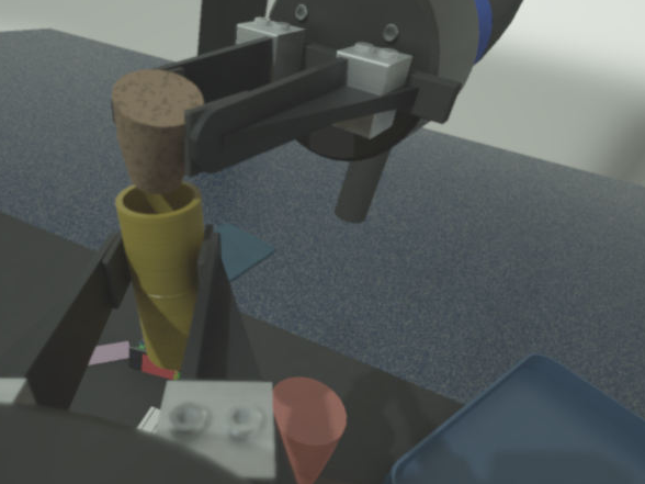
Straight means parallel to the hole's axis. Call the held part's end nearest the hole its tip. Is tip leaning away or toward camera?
away
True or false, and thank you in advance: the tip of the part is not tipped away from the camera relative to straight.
False
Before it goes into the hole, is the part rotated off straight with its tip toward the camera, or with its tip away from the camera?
It's rotated with its tip away from the camera.
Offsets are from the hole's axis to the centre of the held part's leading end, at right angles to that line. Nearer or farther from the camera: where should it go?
nearer
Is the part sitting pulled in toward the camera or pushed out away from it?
Pushed out away from the camera, 3.7 mm.
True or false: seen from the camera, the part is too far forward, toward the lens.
False
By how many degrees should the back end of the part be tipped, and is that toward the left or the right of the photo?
7°, toward the left.
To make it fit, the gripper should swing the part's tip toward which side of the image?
Right
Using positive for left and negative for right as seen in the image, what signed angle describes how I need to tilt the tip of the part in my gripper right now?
-7°
